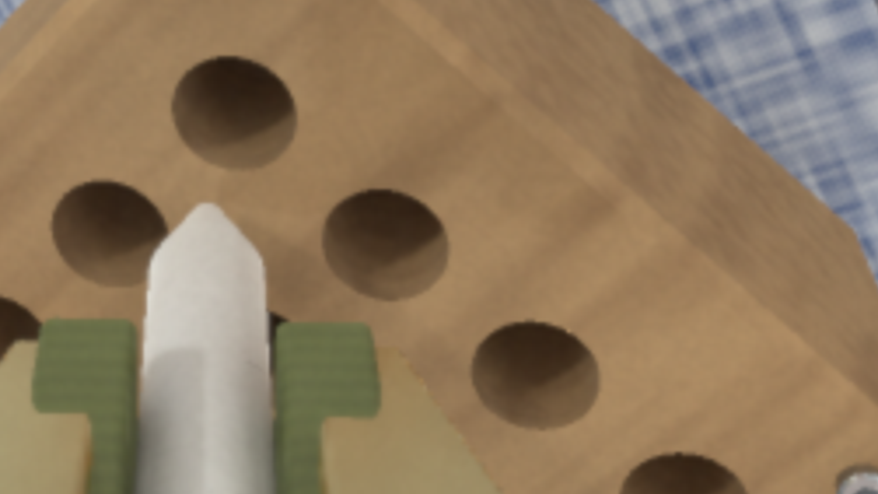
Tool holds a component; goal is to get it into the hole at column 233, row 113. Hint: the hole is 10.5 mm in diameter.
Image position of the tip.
(207, 214)

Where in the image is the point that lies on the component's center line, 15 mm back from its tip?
(206, 337)

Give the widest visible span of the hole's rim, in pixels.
128

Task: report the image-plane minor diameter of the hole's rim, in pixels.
111

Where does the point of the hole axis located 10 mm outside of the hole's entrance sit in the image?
(213, 182)

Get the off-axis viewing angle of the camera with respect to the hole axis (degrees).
31

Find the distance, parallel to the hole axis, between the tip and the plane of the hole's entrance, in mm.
2 mm

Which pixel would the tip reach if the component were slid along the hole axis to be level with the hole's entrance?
(212, 198)

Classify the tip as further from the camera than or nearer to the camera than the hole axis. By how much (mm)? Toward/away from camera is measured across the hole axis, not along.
8 mm further

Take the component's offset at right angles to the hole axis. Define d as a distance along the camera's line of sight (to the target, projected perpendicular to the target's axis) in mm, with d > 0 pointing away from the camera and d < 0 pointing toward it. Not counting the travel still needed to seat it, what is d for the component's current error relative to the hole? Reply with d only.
8

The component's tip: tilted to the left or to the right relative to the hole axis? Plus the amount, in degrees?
9 deg left

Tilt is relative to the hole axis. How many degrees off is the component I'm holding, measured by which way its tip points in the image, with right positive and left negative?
-9°

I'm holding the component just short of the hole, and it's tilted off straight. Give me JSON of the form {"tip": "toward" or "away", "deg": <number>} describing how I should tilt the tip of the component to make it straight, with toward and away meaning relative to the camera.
{"tip": "toward", "deg": 2}

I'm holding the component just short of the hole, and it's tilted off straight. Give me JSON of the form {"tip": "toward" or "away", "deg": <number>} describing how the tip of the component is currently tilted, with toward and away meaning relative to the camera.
{"tip": "away", "deg": 2}
